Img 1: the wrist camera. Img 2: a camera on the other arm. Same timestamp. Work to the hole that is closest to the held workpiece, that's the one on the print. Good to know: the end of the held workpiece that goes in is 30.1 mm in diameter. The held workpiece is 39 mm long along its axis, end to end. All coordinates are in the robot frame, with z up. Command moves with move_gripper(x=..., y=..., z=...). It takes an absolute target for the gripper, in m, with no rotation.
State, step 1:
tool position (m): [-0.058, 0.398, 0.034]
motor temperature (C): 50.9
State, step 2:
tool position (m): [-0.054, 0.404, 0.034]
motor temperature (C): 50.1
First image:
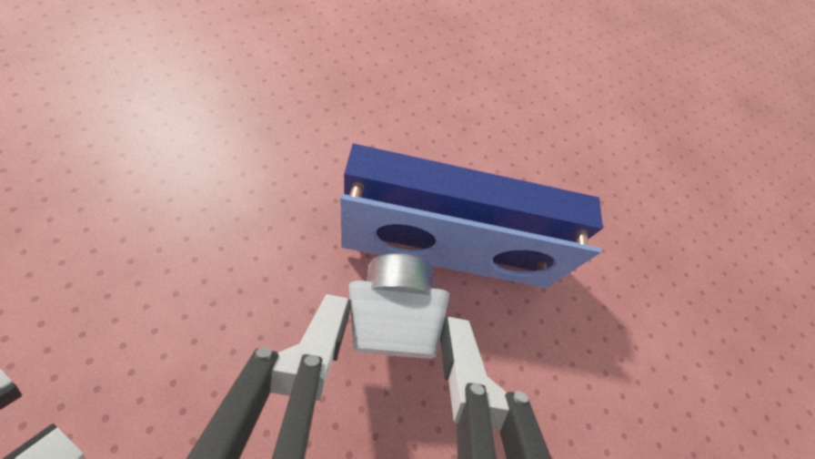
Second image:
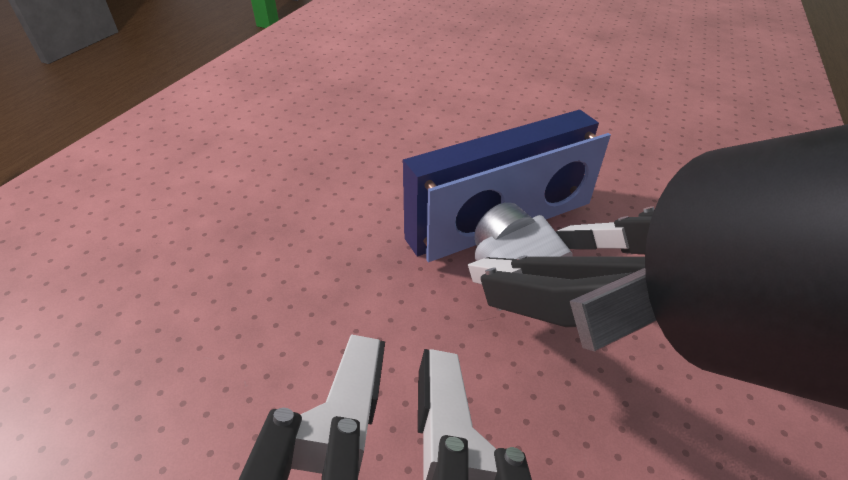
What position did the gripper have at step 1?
[-0.058, 0.398, 0.034]
